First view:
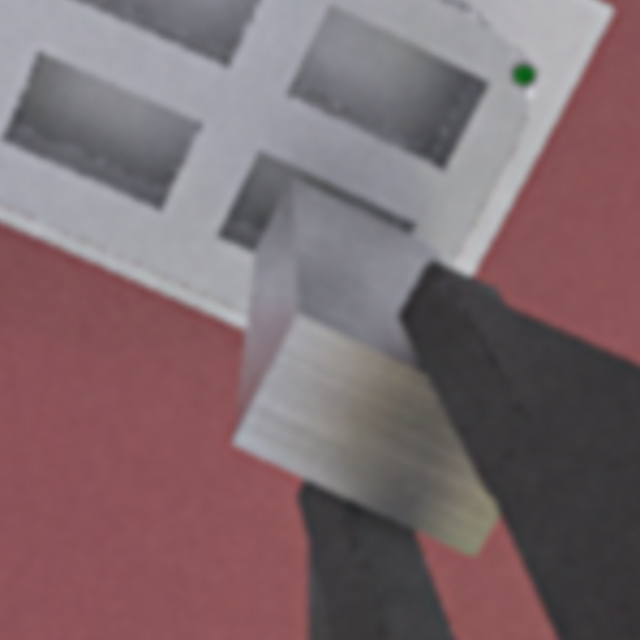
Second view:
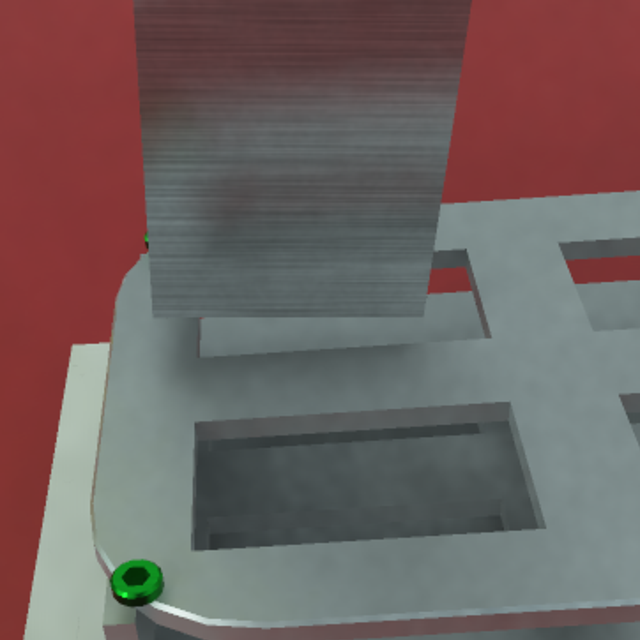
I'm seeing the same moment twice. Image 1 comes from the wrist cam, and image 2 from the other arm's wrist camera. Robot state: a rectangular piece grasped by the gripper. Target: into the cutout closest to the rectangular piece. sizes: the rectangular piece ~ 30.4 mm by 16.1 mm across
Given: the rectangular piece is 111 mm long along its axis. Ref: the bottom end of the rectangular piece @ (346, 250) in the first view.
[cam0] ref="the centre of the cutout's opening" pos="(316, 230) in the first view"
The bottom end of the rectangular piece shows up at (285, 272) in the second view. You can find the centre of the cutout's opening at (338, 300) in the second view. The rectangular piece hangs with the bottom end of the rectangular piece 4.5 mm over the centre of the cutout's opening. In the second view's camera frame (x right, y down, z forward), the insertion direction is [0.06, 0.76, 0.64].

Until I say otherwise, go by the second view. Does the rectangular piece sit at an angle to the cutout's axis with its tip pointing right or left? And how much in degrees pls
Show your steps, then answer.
Tip at (285, 272)
30 mm back along its center line: (295, 36)
If it were straight, that would be at (270, 21)
The difference has a component of 25.5 px right
At about 10.01 px/mm, that's 25.5 / 10.01 = 2.5 mm
Its tail end leans asin(2.5 / 30) = 5° that way, so its tip points left
=> left, 5°

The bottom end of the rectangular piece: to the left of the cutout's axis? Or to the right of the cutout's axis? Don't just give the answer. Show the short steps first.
Tip at (285, 272), cutout at (338, 300)
Gap along the axis ≈ 4.5 mm
Pushed straight in, it lands at (287, 303)
Its miss has a component of 50.3 px left
Scale that way ≈ 8.4 px/mm
Offset = 50.3 / 8.4 = 6.0 mm
=> left

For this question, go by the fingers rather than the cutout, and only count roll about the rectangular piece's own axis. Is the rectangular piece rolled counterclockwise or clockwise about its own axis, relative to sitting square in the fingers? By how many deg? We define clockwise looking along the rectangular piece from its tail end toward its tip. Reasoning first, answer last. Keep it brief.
Across its tip, its midline runs from (155, 272) to (415, 272)
Square in the fingers, that would run from (155, 271) to (415, 272)
So it's rolled about 0°
=> 0°

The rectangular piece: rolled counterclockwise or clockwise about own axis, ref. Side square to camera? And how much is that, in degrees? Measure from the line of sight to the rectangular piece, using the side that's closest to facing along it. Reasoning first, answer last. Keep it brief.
Across its tip, its midline runs from (155, 272) to (415, 272)
Square to the camera, that would run from (155, 266) to (416, 277)
So it's rolled about 4° counterclockwise
=> counterclockwise, 4°

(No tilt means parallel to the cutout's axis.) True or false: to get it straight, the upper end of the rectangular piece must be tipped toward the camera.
False

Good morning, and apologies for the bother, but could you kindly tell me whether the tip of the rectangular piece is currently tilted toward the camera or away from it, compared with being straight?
Away

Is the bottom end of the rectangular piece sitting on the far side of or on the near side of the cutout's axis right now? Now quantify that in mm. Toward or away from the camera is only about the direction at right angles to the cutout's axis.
near side, 0.1 mm
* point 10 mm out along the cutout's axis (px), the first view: (319, 246)
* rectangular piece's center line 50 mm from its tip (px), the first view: (360, 311)
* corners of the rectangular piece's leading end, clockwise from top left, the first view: (291, 177), (437, 248), (398, 323), (254, 253)
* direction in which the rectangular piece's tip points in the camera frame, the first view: [0.15, -0.25, 0.96]
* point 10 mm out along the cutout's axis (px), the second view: (335, 227)
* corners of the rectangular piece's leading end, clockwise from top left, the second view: (157, 229), (408, 230), (423, 317), (152, 317)
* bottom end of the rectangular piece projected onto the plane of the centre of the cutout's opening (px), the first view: (344, 243)

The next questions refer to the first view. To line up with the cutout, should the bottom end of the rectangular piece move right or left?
left

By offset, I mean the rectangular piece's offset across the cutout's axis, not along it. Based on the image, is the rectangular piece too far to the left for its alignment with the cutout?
No
